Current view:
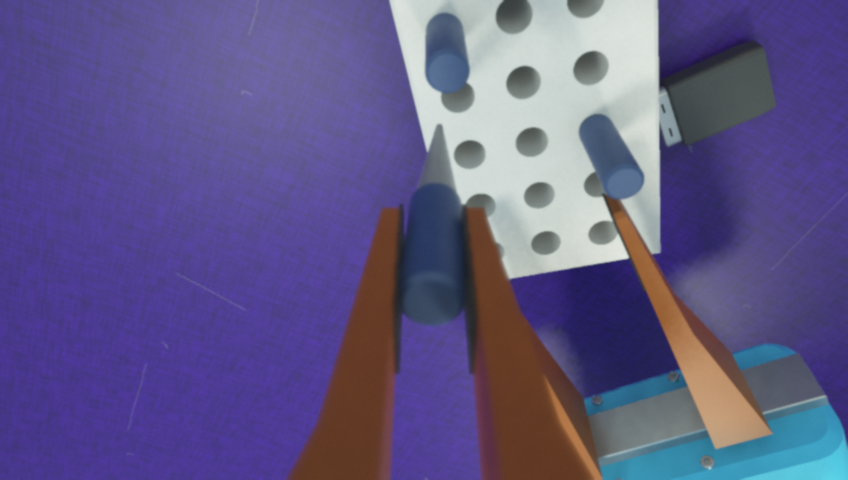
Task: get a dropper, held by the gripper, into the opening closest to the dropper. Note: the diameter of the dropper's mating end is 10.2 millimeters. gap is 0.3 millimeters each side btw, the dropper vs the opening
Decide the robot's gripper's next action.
Swing the dropper's rear end 4° away from the camera, pivoting on its tip. Move the dropper 6.1 mm right. Then push it straight in.
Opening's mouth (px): (457, 96)
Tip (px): (439, 126)
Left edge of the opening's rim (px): (440, 98)
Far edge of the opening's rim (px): (458, 113)
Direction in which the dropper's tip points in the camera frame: [0.04, -0.51, 0.86]
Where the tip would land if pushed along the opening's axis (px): (438, 97)
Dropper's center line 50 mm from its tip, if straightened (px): (442, 222)
